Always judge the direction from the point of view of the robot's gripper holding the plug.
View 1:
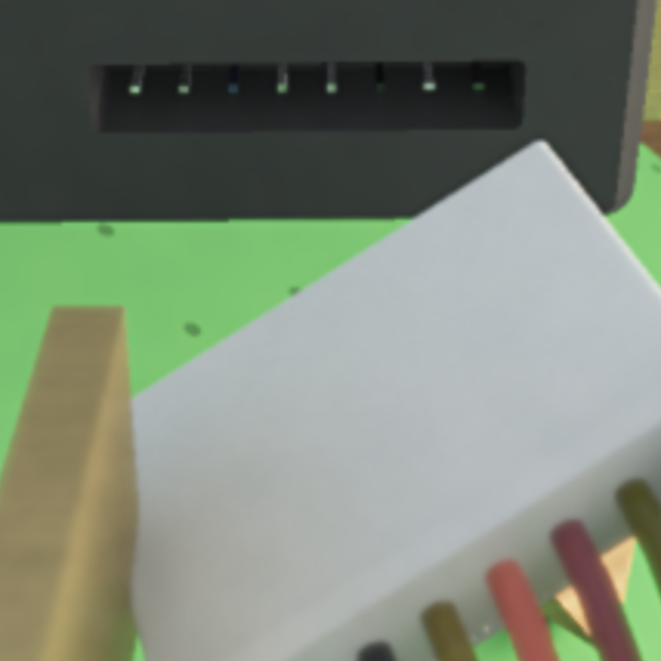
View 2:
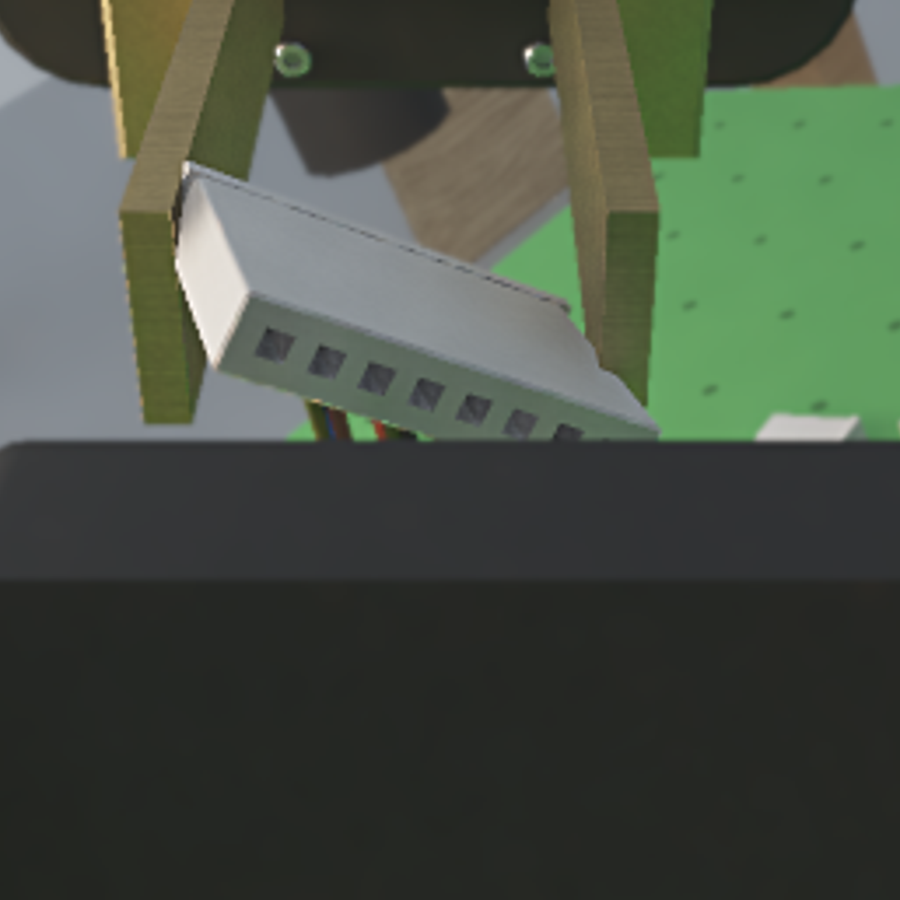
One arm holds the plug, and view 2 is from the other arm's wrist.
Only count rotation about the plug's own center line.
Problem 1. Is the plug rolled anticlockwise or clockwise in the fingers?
anticlockwise

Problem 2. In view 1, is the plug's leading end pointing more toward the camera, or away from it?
away
